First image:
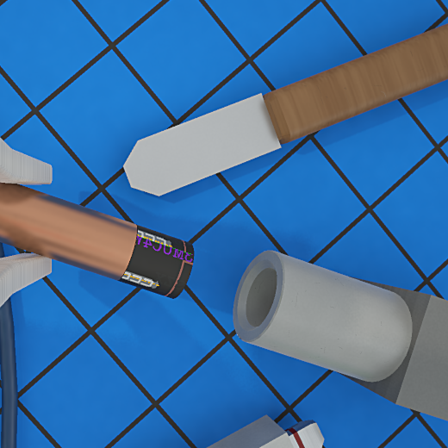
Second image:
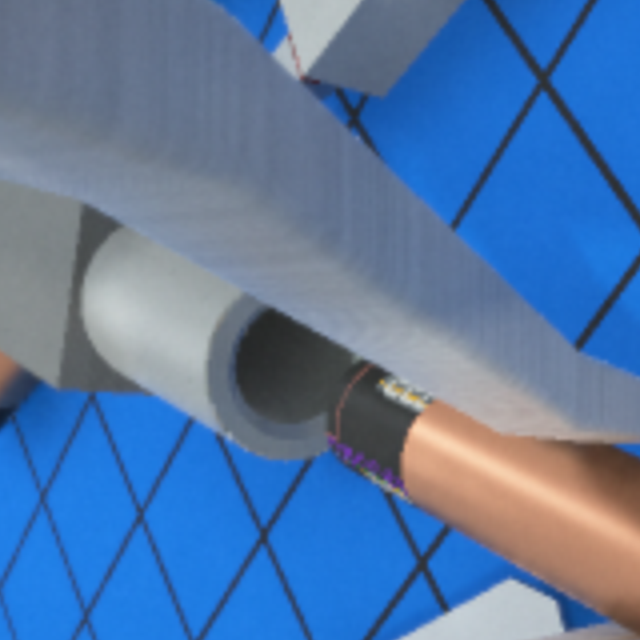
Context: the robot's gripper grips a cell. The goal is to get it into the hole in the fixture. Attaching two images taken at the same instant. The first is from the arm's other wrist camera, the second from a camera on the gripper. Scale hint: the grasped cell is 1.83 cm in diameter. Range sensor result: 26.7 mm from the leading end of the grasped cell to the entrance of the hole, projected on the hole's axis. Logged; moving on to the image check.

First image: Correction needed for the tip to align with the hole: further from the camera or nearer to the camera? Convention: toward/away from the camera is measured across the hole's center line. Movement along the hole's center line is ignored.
Further
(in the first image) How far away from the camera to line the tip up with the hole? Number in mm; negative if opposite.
3
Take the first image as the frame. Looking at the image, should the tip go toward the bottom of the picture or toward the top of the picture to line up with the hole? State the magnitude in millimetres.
0 mm
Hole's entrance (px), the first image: (256, 294)
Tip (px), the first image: (181, 271)
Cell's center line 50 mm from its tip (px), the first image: (29, 219)
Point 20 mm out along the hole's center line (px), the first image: (199, 275)
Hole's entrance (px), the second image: (303, 365)
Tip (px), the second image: (383, 413)
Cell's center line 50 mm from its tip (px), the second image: (620, 534)
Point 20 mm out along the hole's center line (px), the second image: (374, 402)
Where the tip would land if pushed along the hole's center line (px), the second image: (286, 363)
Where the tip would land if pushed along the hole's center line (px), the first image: (259, 297)
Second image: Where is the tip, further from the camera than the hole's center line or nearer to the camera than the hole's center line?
Nearer
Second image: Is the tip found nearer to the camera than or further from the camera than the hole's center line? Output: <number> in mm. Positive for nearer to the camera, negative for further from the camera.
3
